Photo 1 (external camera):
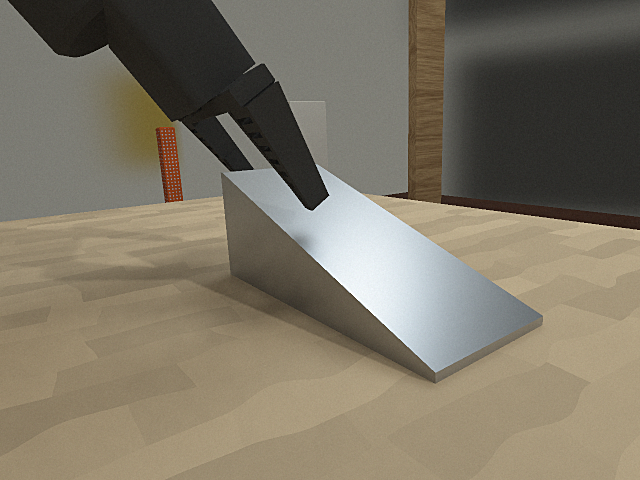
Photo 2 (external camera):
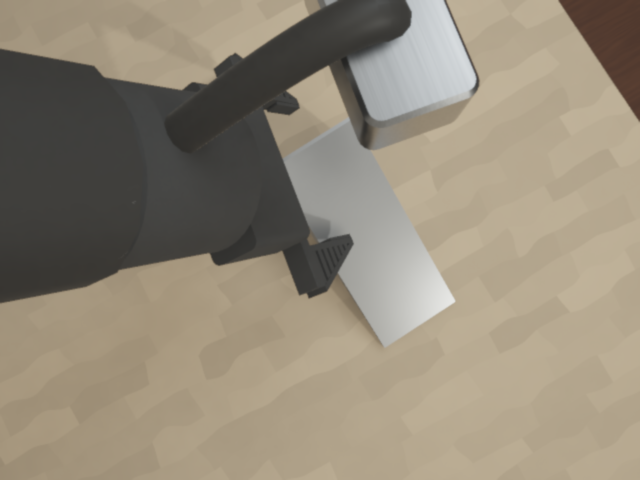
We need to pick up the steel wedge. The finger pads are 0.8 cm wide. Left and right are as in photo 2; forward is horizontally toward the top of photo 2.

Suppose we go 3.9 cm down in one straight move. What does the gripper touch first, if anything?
The steel wedge
